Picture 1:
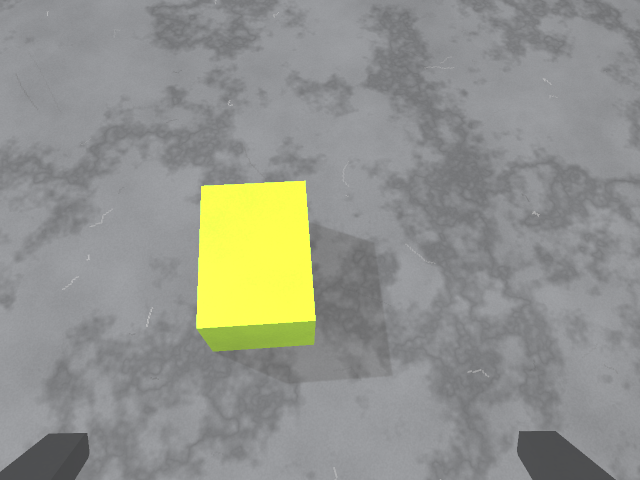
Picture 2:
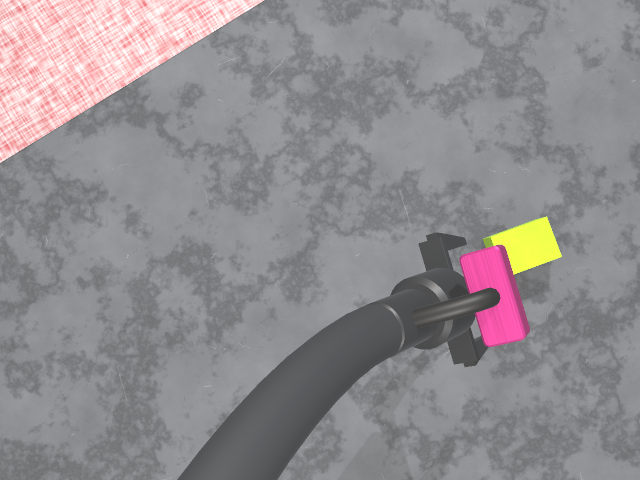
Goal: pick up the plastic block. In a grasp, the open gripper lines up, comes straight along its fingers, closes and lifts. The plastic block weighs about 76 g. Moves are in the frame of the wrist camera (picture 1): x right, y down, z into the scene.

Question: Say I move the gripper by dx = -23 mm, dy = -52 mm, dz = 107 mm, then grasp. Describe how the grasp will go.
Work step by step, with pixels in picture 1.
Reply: Open fingertips: (158, 202) and (353, 203)
Their height above the table: 32 mm
Way in: clear.
The fingers overlap it by 6 mm from their tips.
Width at the pads: 41 mm
Once gripped, the pads press on it head-on.
Weight: about 76 g
Center of mass: (258, 266)
The pads can hold that.
Answer: It's held firmly, and lifts cleanly.

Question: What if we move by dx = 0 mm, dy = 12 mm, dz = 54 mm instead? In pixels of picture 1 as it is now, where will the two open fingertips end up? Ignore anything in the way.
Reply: (176, 406) and (443, 406)
